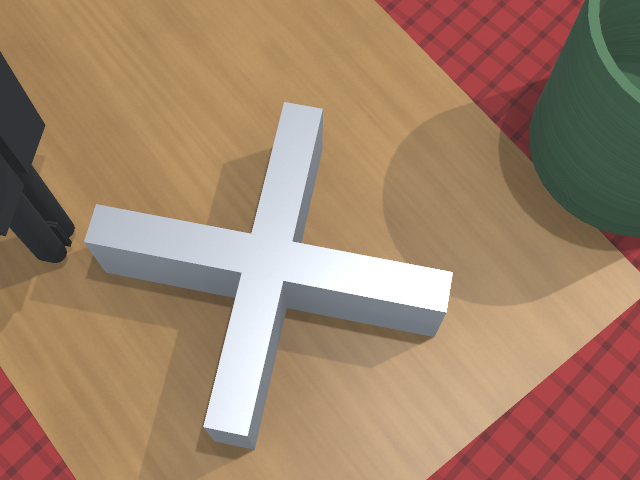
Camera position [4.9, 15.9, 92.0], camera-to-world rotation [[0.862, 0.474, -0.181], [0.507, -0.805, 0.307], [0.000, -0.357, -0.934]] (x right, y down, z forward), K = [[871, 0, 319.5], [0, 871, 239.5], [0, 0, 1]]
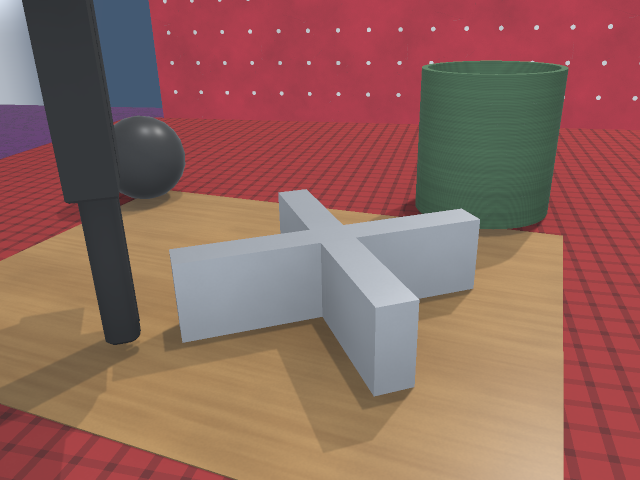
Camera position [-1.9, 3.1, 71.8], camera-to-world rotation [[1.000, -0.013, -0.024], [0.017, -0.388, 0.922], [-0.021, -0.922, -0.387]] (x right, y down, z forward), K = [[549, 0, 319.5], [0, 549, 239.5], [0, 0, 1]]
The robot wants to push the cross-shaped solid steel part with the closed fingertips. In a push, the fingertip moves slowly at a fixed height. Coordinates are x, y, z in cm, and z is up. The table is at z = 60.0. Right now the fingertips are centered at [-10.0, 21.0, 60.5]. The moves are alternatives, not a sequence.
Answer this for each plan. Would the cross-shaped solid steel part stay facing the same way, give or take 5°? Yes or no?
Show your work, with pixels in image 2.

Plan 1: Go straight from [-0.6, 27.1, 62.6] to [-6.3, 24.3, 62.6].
Center of mass: [332, 270]
Path: [360, 221] to [228, 247]
Looking along the push, its line passes 2.4 cm right of the center of mass.
Pushing on the right turns it counterclockwise.
Answer: No

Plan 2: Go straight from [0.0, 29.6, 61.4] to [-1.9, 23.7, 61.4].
Center of mass: [332, 270]
Path: [370, 225] to [333, 276]
Looking along the push, its line passes 0.1 cm left of the center of mass.
That leaves almost no lever to turn it.
Answer: Yes

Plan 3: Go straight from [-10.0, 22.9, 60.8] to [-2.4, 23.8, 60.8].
Center of mass: [332, 270]
Path: [137, 302] to [321, 290]
The line of the push goes through the center of mass.
The fingertip meets that side 78° from head-on, so it slides along it, and the force ends up right of the center of mass.
That turns it counterclockwise.
Answer: No

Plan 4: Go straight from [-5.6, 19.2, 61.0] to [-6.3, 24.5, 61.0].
Center of mass: [332, 270]
Path: [228, 347] to [233, 278]
Looking along the push, its line passes 4.2 cm left of the center of mass.
Pushing on the left turns it clockwise.
Answer: No

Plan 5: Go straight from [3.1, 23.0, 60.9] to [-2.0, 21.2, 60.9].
Center of mass: [332, 270]
Path: [457, 294] to [332, 318]
Looking along the push, its line passes 2.5 cm left of the center of mass.
Pushing on the left turns it clockwise.
Answer: No

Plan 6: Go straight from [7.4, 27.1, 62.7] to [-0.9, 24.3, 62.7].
Center of mass: [332, 270]
Path: [534, 216] to [358, 243]
Looking along the push, its line passes 0.1 cm right of the center of mass.
That leaves almost no lever to turn it.
Answer: Yes
